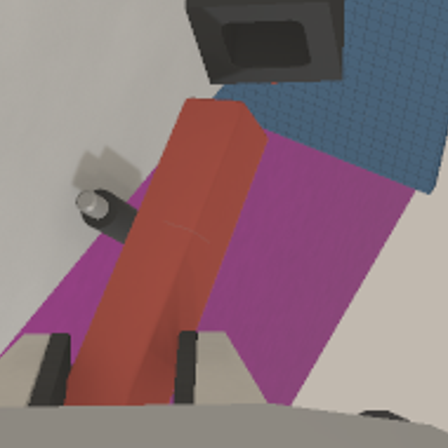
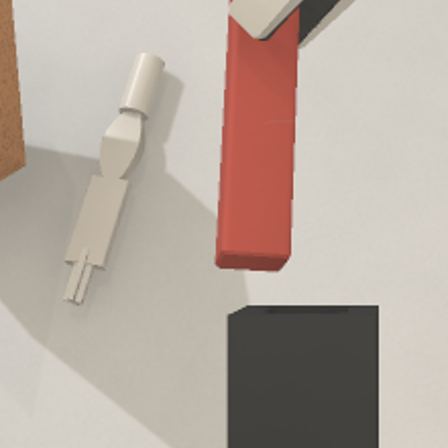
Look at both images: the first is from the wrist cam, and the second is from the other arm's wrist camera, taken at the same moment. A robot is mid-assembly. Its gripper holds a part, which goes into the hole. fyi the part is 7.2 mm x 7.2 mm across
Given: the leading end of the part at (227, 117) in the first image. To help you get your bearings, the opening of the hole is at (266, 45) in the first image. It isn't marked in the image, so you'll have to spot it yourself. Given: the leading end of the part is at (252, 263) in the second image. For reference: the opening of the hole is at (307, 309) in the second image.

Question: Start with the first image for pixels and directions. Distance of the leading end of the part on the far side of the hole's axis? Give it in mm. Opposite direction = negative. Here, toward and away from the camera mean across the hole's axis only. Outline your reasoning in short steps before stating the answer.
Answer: The first image: tip at (227, 117), hole at (266, 45)
The second image: tip at (252, 263), hole at (307, 309)
Let g be the gap along the axis, d the offset away from the first image's camera, and s the offset to the right in the first image
s ≈ -3.3 mm
In the first image it looks 7.6 mm out along the axis: 0.83 g + 0.56 d + 0.01 s = 7.6
In the second image it looks -5.8 mm across the axis (right is positive): -0.96 d - 0.28 s = -5.8
Solving: g = 4.5 mm, d = 7.0 mm
So: 7.0
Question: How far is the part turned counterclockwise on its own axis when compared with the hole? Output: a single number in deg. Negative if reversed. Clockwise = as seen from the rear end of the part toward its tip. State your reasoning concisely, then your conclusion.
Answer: Across its tip, its midline runs from (198, 114) to (258, 119)
Matched to the hole, that would run from (195, 110) to (260, 124)
So it's rolled about 15° counterclockwise
So: 15
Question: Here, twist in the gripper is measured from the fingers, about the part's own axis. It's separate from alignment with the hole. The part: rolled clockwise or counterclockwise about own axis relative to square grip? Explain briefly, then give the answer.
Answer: Across its tip, its midline runs from (198, 114) to (258, 119)
Square in the fingers, that would run from (195, 107) to (261, 127)
So it's rolled about 25° counterclockwise
So: Counterclockwise
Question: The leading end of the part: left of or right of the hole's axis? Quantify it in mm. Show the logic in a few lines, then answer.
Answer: Tip at (227, 117), hole at (266, 45)
Gap along the axis ≈ 4.5 mm
Pushed straight in, it lands at (231, 80)
Its miss has a component of 32.5 px left
Scale that way ≈ 9.76 px/mm
Offset = 32.5 / 9.76 = 3.3 mm
So: Left, 3.3 mm
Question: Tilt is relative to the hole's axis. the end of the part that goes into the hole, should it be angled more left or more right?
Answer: left
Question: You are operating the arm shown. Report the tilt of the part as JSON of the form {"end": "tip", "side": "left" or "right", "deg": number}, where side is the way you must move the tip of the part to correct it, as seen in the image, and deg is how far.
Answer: {"end": "tip", "side": "left", "deg": 15}
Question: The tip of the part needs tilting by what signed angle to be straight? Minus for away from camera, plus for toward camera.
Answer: -3°
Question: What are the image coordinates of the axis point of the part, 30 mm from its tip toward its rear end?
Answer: (119, 389)
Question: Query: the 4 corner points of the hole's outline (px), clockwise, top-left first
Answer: (219, 23), (301, 20), (311, 66), (232, 68)
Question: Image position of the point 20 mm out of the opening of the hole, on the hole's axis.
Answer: (254, 225)
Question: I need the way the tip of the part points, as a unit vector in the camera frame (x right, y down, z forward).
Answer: [0.34, -0.79, 0.50]
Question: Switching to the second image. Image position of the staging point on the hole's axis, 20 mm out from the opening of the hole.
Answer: (307, 110)
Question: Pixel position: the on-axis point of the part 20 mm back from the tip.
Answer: (260, 85)
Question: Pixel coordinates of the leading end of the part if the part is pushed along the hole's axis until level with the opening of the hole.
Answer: (252, 306)
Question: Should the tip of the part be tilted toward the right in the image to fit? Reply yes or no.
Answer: yes
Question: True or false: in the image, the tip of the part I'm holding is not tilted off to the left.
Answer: False
